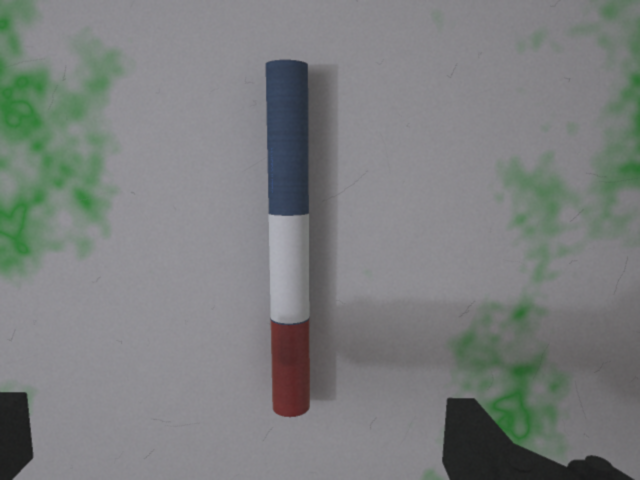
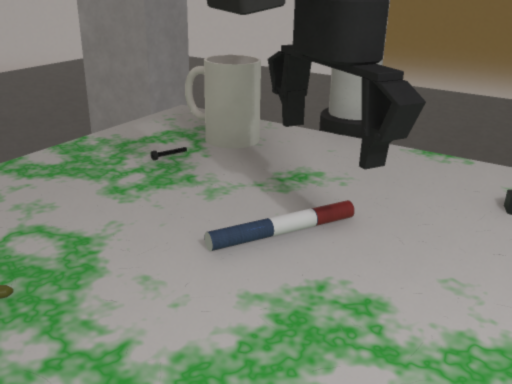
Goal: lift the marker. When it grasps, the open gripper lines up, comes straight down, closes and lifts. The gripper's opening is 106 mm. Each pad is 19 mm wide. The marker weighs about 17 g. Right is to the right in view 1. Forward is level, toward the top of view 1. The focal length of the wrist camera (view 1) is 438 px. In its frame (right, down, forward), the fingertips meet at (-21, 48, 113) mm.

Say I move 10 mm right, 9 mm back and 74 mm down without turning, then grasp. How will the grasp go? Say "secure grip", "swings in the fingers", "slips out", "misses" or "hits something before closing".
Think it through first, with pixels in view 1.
Open fingertips: (167, 341) and (414, 344)
Their height above the table: 5 mm
Way in: clear.
The fingers overlap it by 11 mm from their tips.
Width at the pads: 16 mm
Once gripped, the pads press on it head-on.
Weight: about 17 g
Center of mass: (289, 248), 42 mm horizontally from the middle of where it's gripped
The pads can hold that.
Answer: secure grip
